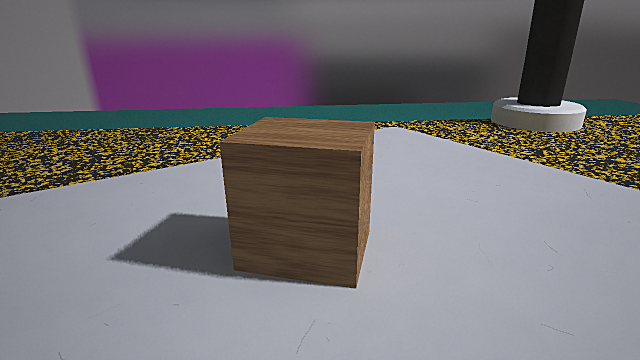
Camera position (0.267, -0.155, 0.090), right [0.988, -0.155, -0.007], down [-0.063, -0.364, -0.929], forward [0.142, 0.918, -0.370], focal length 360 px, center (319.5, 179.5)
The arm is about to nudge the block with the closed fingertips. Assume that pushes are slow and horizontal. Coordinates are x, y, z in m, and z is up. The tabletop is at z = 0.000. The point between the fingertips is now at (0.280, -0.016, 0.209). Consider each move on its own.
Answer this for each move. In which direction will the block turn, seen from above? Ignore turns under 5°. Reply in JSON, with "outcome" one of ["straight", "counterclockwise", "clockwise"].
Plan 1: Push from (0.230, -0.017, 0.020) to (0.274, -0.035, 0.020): {"outcome": "counterclockwise"}
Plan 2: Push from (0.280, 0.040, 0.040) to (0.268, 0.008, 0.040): {"outcome": "counterclockwise"}
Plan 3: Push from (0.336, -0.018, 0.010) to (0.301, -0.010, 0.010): {"outcome": "counterclockwise"}
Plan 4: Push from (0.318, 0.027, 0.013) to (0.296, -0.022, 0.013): {"outcome": "clockwise"}
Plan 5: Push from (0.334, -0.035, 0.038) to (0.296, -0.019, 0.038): {"outcome": "straight"}
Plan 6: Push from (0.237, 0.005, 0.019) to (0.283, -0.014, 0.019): {"outcome": "straight"}
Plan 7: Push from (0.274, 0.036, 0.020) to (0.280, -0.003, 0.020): {"outcome": "counterclockwise"}
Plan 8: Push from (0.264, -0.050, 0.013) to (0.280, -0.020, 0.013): {"outcome": "straight"}
